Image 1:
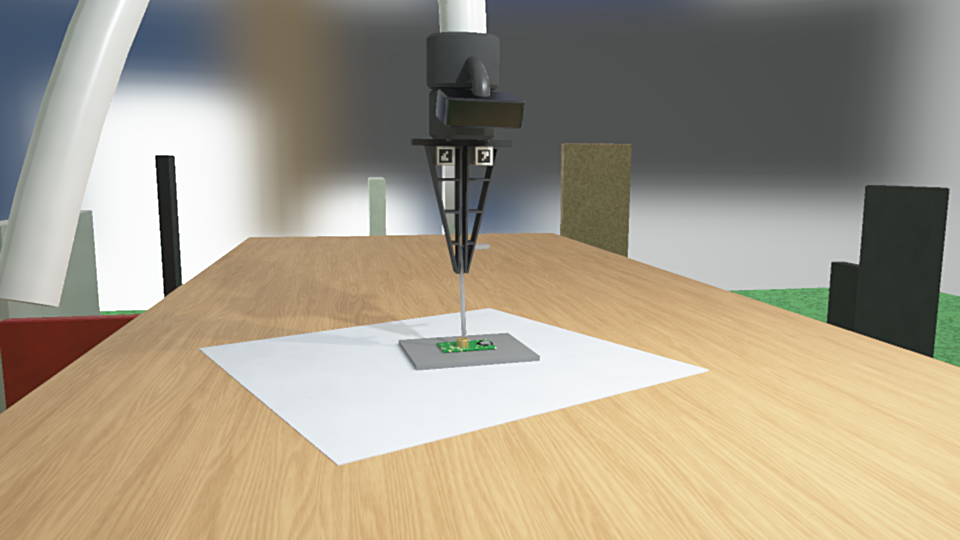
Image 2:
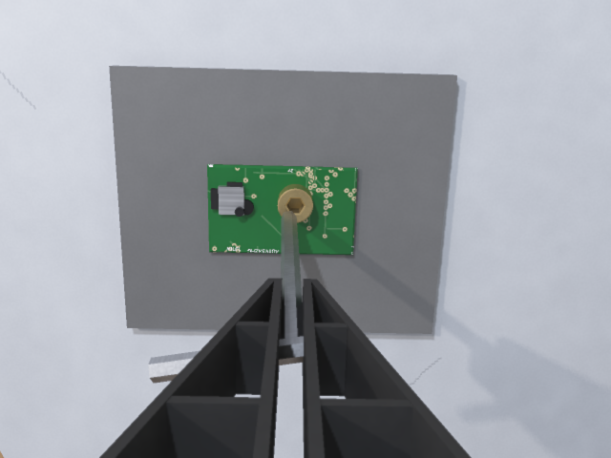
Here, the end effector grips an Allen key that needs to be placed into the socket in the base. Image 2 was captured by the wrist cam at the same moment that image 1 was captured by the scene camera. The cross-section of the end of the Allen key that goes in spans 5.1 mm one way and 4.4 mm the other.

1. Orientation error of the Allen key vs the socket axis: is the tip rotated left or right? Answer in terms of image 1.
Right
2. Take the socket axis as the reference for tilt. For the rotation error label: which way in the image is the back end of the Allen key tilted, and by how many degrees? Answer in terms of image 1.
Left, 2°
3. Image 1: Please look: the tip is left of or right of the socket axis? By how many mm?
Right, 1.2 mm
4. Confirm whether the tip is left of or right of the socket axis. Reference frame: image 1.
Right
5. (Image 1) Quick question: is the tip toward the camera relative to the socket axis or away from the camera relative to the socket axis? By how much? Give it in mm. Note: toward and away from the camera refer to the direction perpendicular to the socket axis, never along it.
Away, 3.5 mm
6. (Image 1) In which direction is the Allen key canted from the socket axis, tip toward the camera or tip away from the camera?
Toward
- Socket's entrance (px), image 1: (462, 338)
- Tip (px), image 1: (463, 334)
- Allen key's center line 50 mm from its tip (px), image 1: (461, 282)
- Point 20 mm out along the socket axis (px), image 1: (462, 317)
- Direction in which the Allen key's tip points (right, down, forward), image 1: [0.04, 0.99, 0.10]
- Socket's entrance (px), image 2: (295, 206)
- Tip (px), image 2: (288, 217)
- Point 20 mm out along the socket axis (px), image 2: (295, 223)
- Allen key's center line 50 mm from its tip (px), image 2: (290, 282)
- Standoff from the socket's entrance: 2.7 mm
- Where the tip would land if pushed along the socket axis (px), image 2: (288, 215)
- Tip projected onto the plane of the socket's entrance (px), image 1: (463, 337)
